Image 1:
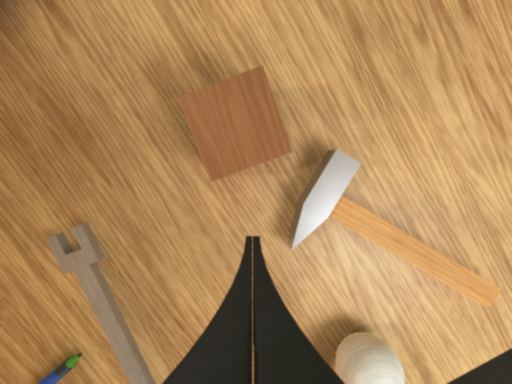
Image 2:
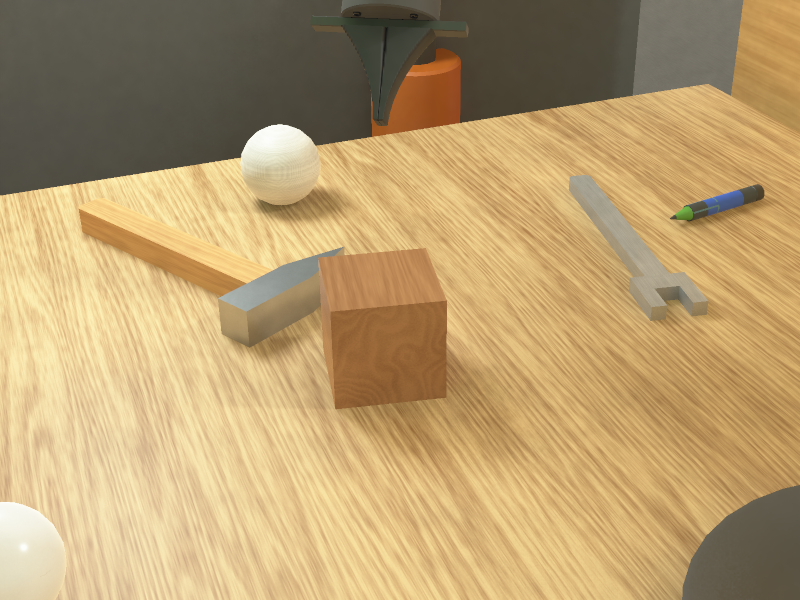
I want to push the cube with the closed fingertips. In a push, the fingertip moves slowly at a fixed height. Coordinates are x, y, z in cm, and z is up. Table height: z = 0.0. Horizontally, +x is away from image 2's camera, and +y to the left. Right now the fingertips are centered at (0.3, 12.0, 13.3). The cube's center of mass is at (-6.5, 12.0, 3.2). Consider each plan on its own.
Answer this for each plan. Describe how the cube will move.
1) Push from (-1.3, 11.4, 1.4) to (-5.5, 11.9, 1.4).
It slides along with almost no turn.
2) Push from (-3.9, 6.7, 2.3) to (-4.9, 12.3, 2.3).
It slides, and turns counterclockwise by about 30° (seen from above).
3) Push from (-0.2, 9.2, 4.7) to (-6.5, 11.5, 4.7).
It slides, and turns clockwise by about 20° (seen from above).
